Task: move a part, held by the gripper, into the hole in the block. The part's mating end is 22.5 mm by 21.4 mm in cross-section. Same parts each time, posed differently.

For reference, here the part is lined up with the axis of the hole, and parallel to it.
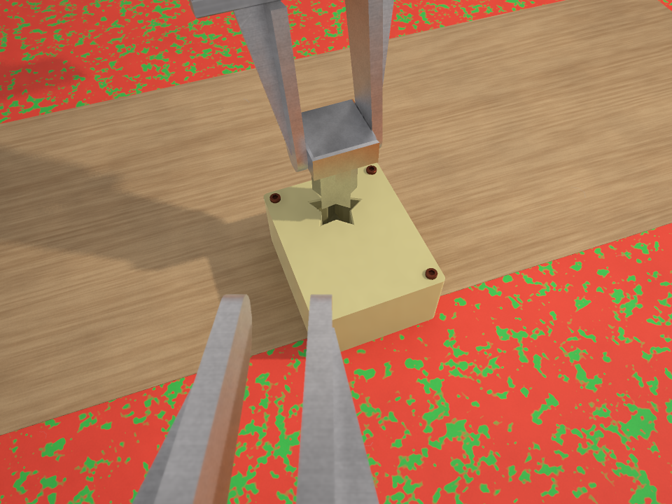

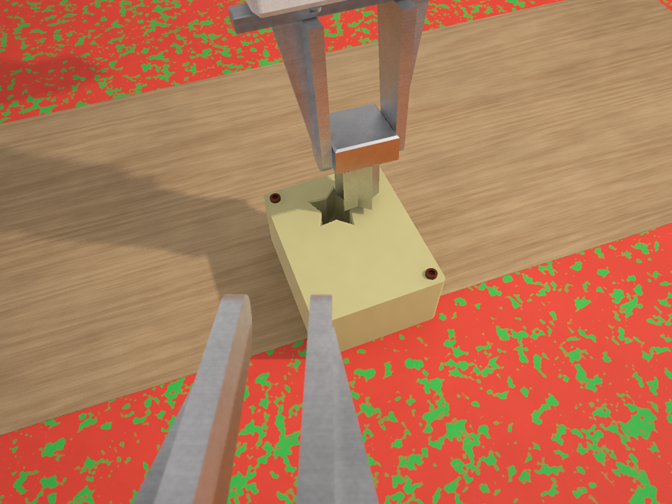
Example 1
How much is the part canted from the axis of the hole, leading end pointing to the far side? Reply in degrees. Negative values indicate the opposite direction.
-8
